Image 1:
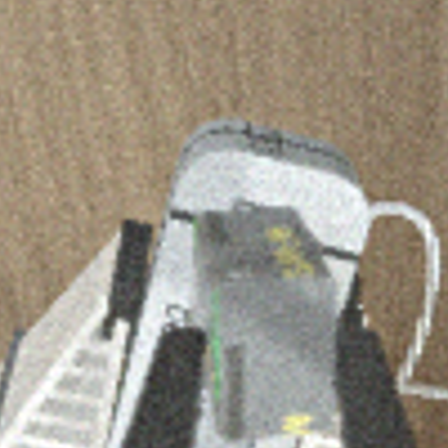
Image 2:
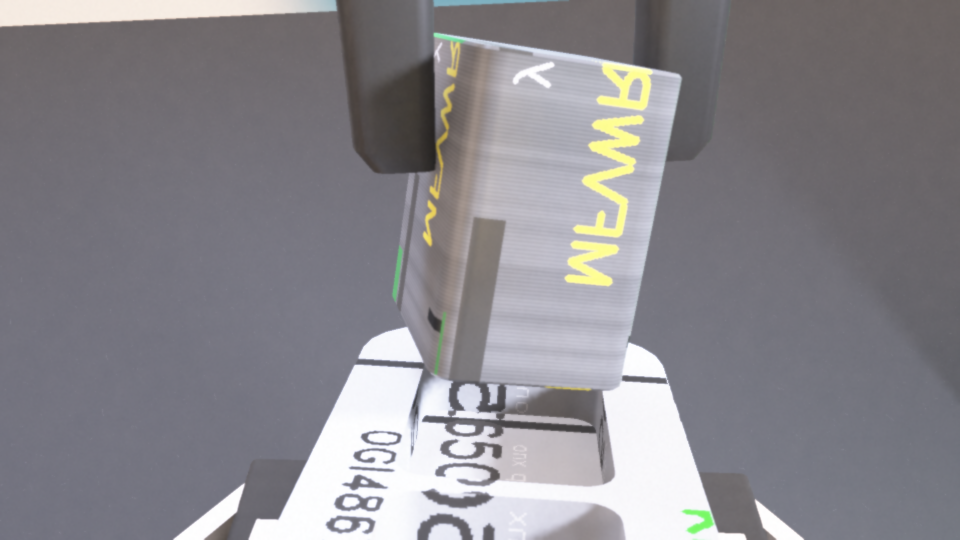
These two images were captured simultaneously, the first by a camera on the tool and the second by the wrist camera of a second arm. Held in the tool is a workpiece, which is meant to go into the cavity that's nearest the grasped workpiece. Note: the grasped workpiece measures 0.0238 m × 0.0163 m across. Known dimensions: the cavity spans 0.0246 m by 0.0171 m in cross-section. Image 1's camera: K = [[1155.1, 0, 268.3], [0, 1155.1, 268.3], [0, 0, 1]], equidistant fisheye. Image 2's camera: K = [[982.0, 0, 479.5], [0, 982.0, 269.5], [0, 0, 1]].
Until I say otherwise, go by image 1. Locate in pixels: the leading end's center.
[247, 281]
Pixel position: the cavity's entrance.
[249, 292]
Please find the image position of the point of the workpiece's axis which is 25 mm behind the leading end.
[275, 359]
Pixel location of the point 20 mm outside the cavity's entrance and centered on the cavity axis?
[253, 354]
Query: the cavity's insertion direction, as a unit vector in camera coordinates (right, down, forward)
[-0.05, -0.42, 0.91]
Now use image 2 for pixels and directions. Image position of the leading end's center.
[496, 337]
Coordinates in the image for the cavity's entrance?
[508, 413]
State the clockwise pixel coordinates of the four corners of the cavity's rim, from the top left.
[426, 356], [598, 367], [618, 489], [390, 473]
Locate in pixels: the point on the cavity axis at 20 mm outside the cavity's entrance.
[521, 187]
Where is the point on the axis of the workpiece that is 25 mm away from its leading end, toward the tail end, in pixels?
[542, 56]
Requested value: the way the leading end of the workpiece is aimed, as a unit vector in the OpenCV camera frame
[-0.15, 0.96, 0.24]
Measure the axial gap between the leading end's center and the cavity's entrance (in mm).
5.4 mm
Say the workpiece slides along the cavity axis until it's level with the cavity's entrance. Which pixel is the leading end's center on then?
[493, 393]
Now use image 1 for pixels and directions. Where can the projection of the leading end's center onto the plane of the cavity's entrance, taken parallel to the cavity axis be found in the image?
[246, 266]
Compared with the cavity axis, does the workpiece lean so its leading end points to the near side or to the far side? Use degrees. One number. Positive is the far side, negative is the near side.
0
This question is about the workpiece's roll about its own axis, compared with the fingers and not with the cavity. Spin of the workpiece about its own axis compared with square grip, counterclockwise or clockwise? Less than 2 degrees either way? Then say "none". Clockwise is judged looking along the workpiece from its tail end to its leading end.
none
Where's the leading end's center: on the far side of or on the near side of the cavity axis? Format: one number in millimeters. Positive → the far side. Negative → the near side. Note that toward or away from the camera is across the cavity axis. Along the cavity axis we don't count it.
-4.5
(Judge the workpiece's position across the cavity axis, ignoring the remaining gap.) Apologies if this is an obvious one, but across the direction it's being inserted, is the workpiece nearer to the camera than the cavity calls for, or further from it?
nearer
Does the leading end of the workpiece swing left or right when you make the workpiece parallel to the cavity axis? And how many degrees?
Right, 7 degrees
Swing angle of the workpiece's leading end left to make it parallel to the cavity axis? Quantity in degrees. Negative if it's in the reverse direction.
-7
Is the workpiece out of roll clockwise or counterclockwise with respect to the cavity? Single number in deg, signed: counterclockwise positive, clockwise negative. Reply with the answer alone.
16
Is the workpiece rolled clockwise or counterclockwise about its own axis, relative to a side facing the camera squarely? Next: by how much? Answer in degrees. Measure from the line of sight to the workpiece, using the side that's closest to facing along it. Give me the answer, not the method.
Clockwise, 17 degrees
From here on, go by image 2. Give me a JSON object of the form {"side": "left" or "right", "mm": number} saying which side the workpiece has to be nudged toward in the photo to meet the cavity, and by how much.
{"side": "right", "mm": 1.5}
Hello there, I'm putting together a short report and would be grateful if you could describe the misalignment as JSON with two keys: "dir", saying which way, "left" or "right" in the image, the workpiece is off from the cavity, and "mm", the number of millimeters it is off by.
{"dir": "left", "mm": 1.5}
